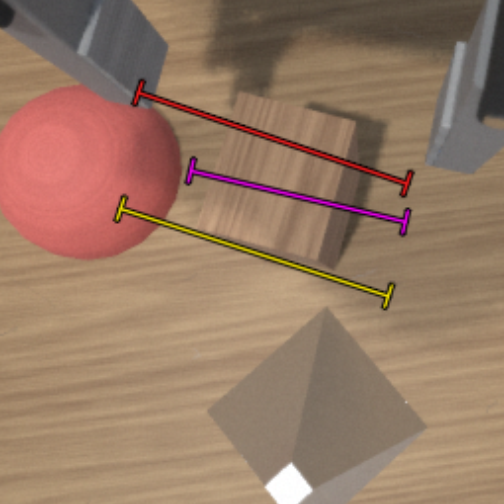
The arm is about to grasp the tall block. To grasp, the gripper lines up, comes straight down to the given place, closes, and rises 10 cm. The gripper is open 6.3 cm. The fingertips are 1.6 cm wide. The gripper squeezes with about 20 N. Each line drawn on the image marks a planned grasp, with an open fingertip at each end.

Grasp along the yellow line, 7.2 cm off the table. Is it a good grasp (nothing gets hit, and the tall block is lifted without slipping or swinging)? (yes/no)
no
